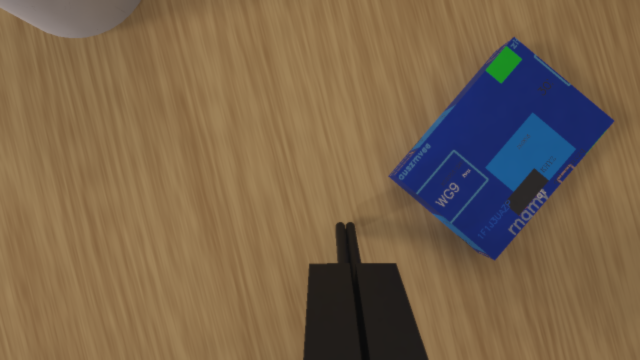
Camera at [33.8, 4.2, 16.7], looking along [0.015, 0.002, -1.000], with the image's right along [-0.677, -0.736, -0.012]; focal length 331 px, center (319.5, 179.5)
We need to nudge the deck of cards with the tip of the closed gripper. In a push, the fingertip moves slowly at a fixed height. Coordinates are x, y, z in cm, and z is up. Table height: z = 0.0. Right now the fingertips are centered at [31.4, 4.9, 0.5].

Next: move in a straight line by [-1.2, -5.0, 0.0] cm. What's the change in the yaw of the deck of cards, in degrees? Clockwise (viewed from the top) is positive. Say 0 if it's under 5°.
0

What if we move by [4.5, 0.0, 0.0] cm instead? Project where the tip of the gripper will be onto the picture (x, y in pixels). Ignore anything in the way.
[283, 161]
